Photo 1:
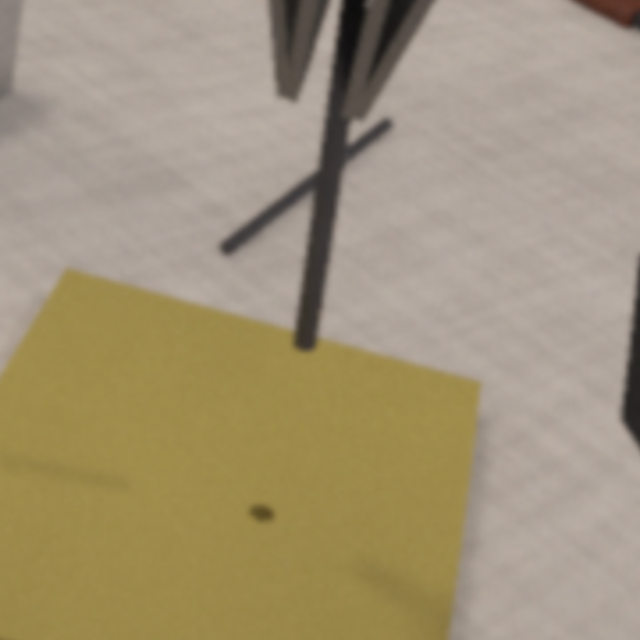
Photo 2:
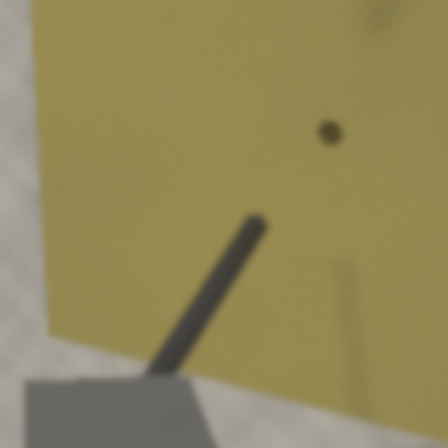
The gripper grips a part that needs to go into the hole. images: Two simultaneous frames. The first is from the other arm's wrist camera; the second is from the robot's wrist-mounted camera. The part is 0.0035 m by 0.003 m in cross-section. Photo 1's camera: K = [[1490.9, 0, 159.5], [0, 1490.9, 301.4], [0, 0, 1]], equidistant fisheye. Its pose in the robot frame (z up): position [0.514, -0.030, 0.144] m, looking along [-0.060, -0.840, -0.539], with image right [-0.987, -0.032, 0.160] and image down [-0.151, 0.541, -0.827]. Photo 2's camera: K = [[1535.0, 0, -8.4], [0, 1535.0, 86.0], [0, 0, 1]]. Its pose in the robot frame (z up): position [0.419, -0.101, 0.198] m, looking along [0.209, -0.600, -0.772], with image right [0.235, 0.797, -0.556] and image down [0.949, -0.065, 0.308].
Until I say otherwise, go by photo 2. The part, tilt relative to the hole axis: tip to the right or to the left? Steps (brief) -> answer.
Tip at (256, 224)
30 mm back along its center line: (173, 354)
If it were straight, that would be at (139, 328)
The difference has a component of 34.5 px to the right
At about 8.63 px/mm, that's 34.5 / 8.63 = 4.0 mm
Its tail end leans asin(4.0 / 30) = 8° that way, so its tip points to the left
So: left
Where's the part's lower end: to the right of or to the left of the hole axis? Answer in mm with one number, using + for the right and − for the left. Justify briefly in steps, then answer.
Tip at (256, 224), hole at (330, 133)
Gap along the axis ≈ 31.8 mm
Pushed straight in, it lands at (352, 138)
Its miss has a component of 23.0 px to the right
Scale that way ≈ 6.95 px/mm
Offset = 23.0 / 6.95 = 3.3 mm
So: 3.3
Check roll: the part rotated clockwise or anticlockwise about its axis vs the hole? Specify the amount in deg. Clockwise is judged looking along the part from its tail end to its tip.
Unclear from this view: probably between 23 deg clockwise and 15 deg anticlockwise. I'd look again from closer, or from another side.
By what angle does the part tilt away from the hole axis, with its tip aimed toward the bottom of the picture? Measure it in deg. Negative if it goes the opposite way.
-4
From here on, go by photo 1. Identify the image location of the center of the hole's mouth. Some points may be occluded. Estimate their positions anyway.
(261, 513)
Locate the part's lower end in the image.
(304, 345)
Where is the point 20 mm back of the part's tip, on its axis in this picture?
(323, 220)
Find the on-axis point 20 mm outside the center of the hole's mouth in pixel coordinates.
(291, 403)
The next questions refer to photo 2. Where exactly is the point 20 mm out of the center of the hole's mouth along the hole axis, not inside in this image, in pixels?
(271, 184)
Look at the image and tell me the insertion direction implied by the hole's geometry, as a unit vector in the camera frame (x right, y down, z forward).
[0.56, -0.31, 0.77]
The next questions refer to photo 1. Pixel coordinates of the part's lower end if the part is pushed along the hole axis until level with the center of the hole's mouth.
(256, 526)
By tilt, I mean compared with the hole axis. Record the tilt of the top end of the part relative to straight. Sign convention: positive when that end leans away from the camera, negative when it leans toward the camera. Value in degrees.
-7°
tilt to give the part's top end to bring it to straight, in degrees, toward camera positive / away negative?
-7°
